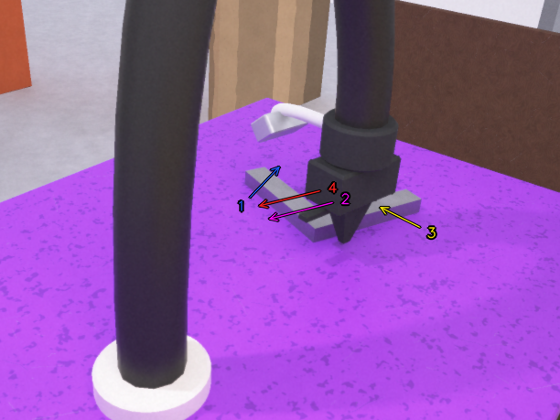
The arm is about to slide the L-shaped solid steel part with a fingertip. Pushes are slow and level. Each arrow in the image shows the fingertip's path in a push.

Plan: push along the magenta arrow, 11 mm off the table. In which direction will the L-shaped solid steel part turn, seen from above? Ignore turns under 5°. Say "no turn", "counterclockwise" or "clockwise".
no turn
